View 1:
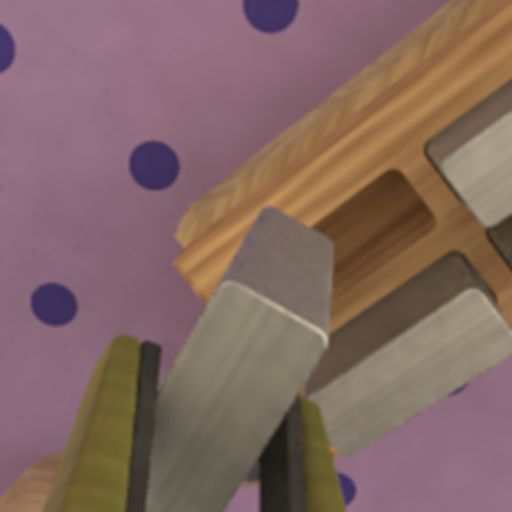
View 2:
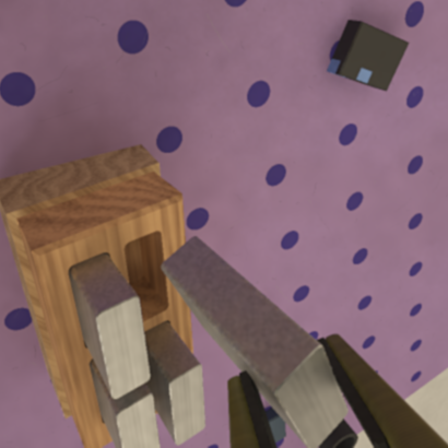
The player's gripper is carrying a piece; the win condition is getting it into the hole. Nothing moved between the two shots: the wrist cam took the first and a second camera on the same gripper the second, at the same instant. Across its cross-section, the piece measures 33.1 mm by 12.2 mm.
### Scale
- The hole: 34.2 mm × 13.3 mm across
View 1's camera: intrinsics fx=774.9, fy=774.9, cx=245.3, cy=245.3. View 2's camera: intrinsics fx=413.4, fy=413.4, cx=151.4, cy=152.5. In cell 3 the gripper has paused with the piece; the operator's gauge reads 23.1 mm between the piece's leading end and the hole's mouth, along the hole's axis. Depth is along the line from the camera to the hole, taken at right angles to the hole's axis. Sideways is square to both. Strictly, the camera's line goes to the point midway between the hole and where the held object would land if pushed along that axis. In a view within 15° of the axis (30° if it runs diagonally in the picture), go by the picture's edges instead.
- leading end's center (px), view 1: [247, 314]
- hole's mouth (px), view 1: [338, 252]
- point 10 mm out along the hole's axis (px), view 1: [337, 268]
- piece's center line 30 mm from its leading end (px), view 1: [214, 400]
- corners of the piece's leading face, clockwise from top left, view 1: [265, 201], [338, 242], [230, 420], [162, 381]
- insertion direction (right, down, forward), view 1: [0.12, -0.25, 0.96]
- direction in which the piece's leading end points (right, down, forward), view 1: [0.13, -0.24, 0.96]
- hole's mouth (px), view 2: [147, 278]
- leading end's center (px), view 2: [200, 284]
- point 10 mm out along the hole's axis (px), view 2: [163, 298]
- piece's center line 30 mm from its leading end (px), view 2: [282, 368]
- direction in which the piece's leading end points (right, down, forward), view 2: [-0.49, -0.34, 0.80]
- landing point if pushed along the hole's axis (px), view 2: [158, 241]
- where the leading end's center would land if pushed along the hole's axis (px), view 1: [262, 271]
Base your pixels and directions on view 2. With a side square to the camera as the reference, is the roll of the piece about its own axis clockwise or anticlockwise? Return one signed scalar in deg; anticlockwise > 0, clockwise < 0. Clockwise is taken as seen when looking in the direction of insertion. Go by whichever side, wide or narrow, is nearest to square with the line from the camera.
-7
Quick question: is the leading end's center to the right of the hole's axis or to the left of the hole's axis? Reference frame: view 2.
right
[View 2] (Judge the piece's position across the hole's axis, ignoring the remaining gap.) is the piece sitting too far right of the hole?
yes
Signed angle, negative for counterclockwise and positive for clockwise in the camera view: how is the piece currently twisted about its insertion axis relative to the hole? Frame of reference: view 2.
-23°
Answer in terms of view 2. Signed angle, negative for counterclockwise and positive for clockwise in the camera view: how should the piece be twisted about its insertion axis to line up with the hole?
23°
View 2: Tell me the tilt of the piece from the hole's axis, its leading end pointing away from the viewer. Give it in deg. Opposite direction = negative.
-1
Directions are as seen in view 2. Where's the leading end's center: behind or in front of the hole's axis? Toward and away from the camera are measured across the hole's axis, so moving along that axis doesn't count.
in front
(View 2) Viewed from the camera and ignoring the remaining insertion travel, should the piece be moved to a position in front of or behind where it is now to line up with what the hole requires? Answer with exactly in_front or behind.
behind
